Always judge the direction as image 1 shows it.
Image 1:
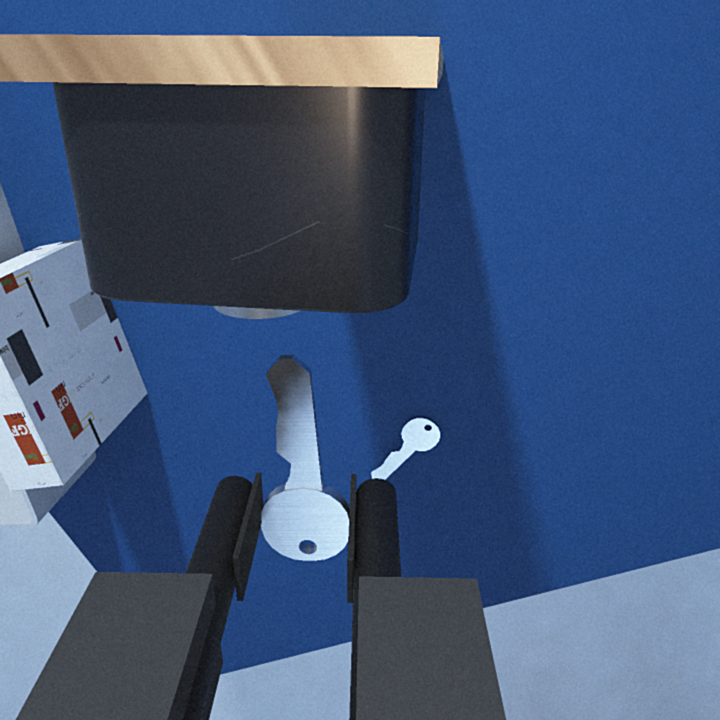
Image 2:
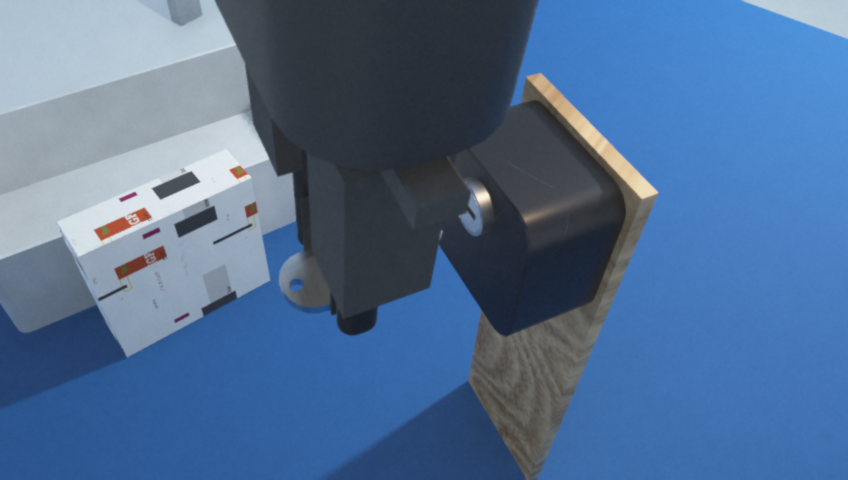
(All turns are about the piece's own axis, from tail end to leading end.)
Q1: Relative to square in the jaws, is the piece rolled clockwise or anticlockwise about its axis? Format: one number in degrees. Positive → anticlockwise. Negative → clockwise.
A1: -3
